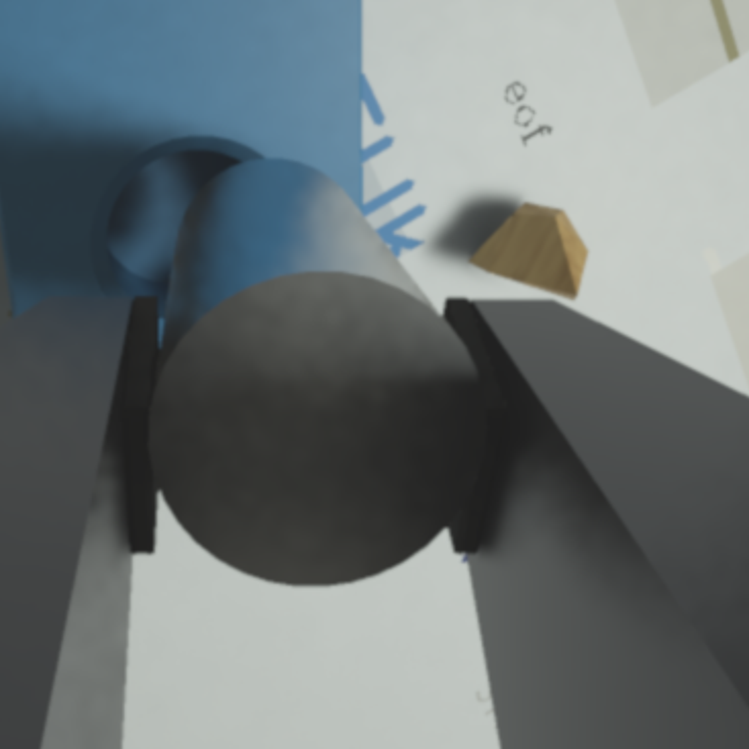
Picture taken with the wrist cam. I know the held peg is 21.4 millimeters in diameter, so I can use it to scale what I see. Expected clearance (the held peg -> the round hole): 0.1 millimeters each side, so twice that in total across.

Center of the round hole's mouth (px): (198, 244)
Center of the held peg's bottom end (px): (271, 255)
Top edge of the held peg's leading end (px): (271, 158)
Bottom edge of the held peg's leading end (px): (270, 346)
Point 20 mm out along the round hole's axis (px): (230, 297)
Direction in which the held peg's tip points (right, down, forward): [-0.03, -0.32, 0.95]
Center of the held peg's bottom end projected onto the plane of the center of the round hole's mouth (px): (253, 233)
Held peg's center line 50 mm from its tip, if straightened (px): (430, 456)
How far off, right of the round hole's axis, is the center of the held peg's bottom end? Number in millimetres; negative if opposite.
7
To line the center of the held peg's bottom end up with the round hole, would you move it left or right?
Left
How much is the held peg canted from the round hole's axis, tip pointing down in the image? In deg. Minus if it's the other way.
4
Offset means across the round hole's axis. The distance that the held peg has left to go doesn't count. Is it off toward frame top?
Yes
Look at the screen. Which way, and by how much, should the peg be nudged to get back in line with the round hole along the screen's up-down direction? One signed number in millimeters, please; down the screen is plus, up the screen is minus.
+1 mm
